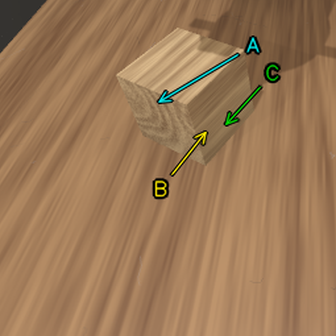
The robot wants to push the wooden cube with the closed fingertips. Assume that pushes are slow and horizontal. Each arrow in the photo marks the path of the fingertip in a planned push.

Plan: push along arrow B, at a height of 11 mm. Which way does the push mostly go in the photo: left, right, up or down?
up

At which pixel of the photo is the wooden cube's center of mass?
[191, 94]

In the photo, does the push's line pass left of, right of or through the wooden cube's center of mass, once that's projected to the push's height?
Right of it

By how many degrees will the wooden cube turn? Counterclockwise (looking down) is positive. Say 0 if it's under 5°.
15
